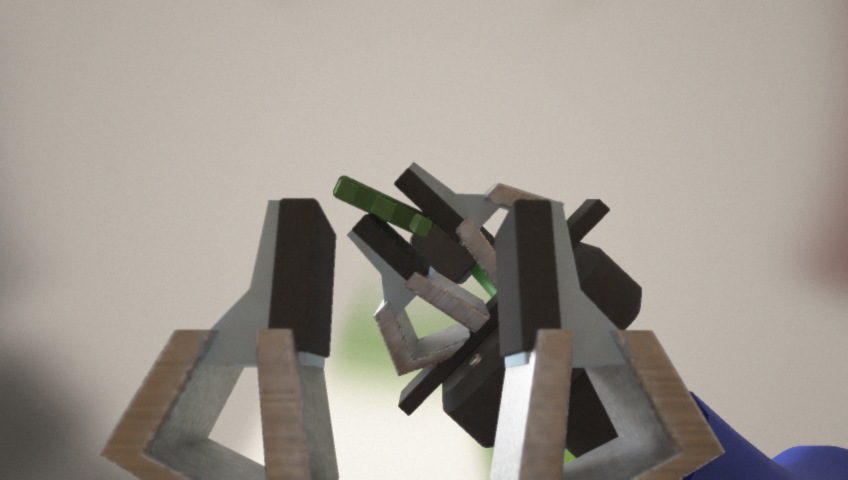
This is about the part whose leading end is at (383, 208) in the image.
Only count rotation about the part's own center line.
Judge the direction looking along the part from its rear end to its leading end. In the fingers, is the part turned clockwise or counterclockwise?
Clockwise

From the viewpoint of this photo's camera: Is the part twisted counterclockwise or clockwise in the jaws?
Counterclockwise

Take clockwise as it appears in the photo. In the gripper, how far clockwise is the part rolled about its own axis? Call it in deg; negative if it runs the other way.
-18

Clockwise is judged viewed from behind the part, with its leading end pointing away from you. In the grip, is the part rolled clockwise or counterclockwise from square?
Clockwise
